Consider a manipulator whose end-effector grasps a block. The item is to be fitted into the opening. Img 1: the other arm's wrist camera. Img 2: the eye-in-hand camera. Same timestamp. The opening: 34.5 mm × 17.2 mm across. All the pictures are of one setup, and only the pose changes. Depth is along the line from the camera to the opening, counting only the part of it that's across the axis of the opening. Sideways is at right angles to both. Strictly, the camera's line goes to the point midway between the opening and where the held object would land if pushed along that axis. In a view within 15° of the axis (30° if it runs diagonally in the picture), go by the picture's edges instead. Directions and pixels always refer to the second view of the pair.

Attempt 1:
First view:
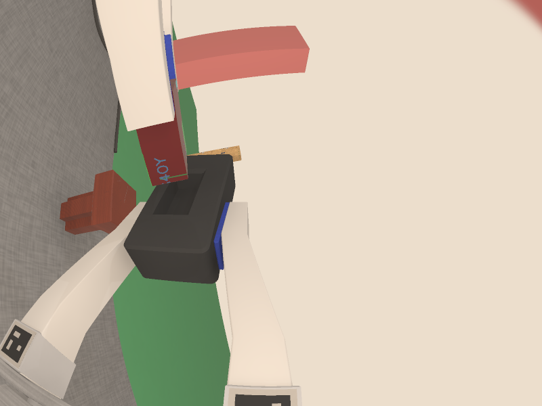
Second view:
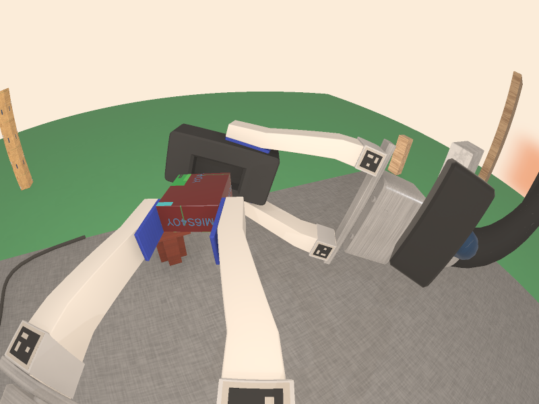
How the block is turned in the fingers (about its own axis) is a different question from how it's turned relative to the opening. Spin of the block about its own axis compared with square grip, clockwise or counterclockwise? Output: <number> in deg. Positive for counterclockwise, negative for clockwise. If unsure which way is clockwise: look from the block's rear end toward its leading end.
0

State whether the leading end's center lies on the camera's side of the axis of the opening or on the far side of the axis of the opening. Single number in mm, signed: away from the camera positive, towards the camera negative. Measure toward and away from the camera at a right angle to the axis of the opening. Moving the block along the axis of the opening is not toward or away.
3

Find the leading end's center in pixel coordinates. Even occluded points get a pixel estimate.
(205, 184)

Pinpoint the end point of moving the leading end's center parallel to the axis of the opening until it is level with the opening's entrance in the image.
(209, 177)

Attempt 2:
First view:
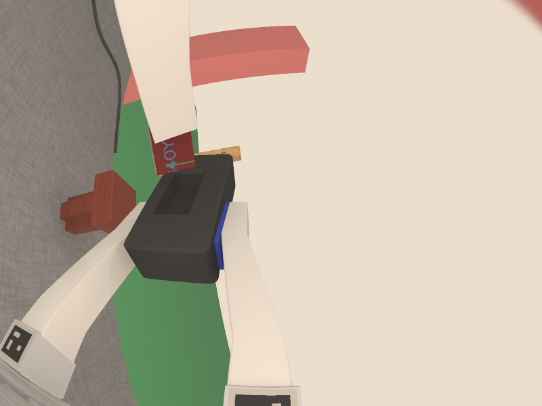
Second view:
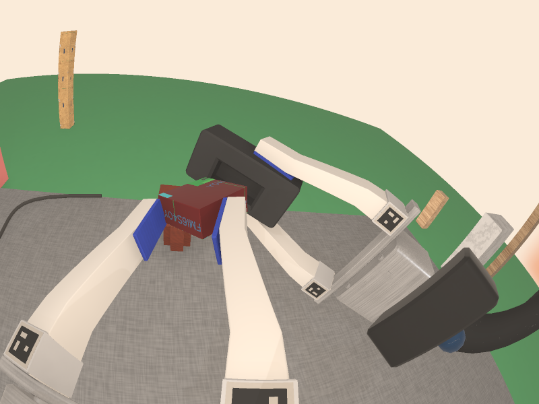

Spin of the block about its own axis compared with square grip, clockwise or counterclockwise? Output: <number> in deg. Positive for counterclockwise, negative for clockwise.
-3

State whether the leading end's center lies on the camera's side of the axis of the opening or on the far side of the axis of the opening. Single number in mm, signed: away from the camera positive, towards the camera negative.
0

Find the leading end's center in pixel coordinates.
(225, 193)

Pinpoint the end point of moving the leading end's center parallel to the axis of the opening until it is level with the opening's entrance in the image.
(233, 185)

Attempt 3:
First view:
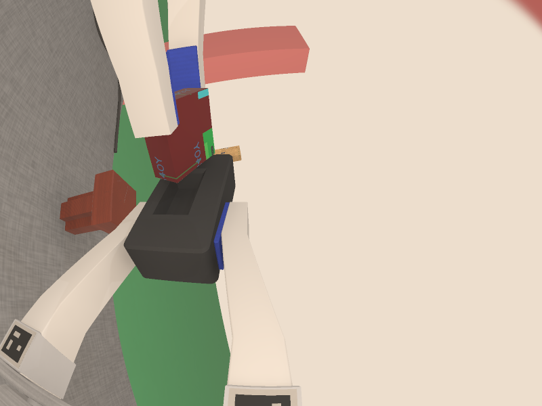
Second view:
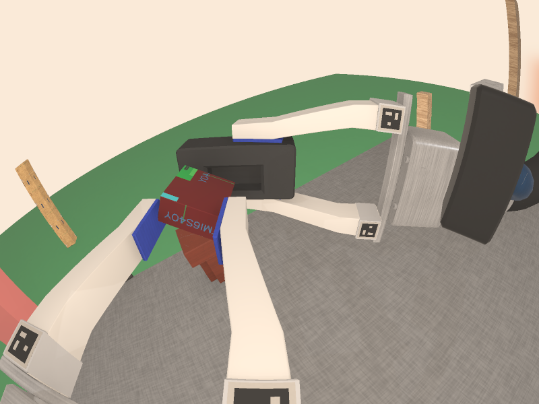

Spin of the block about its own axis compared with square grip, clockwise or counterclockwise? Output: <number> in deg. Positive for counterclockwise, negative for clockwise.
-22

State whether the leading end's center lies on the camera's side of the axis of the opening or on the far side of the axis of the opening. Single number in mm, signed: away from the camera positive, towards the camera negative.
8

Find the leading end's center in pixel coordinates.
(206, 184)

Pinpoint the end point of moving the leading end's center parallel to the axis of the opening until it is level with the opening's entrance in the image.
(208, 181)
